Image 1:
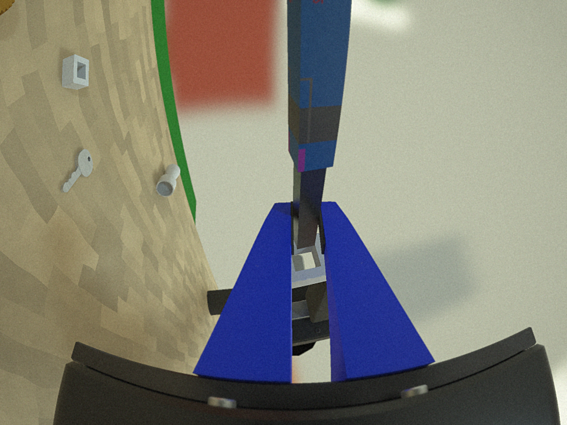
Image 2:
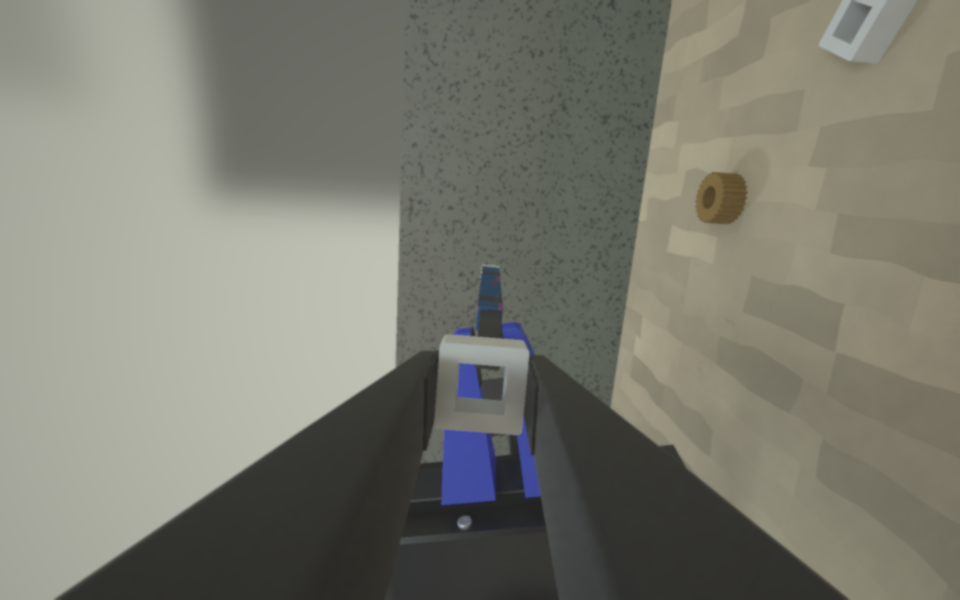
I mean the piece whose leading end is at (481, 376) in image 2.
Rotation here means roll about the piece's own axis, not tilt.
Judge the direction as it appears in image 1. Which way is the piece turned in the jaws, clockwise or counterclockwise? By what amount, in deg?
Counterclockwise, 2 degrees
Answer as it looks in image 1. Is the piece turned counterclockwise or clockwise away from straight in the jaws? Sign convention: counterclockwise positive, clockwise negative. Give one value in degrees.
2
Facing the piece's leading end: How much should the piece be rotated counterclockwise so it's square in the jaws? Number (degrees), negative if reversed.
-2
